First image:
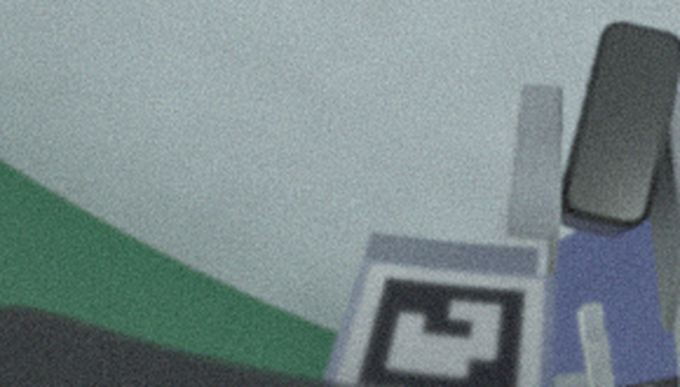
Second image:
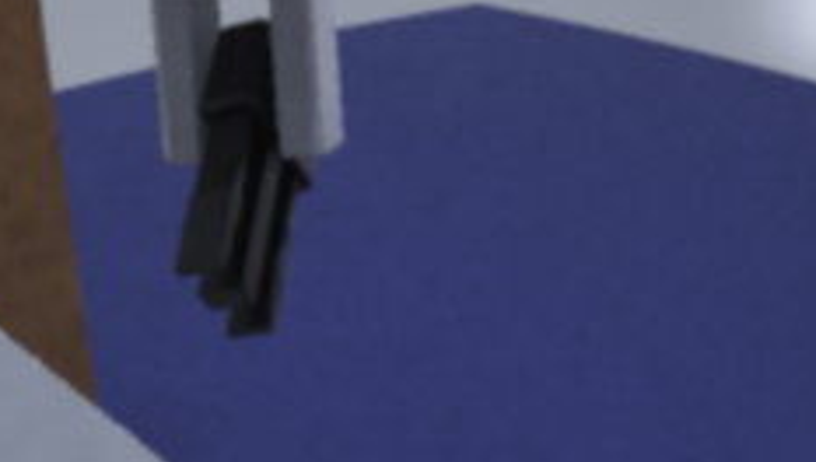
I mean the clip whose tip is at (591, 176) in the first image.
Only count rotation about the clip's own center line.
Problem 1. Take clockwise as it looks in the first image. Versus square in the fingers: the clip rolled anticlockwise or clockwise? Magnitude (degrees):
clockwise, 11.1 deg
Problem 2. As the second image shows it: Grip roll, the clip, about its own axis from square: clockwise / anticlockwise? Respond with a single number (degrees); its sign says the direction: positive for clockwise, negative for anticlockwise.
-11.1
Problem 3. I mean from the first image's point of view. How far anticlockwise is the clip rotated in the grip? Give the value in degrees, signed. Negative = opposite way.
-11.1
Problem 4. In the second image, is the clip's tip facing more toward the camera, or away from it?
toward
